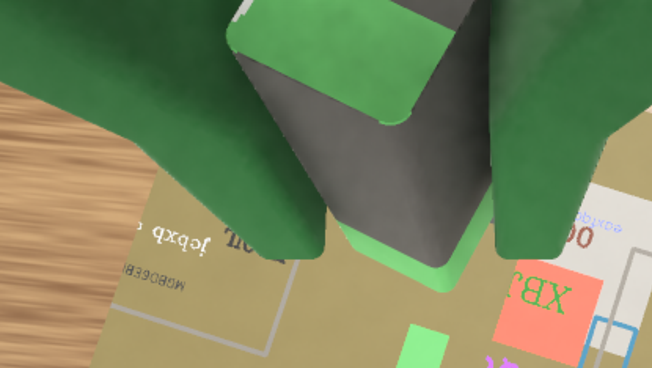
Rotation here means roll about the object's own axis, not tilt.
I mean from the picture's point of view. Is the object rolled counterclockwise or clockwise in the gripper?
clockwise
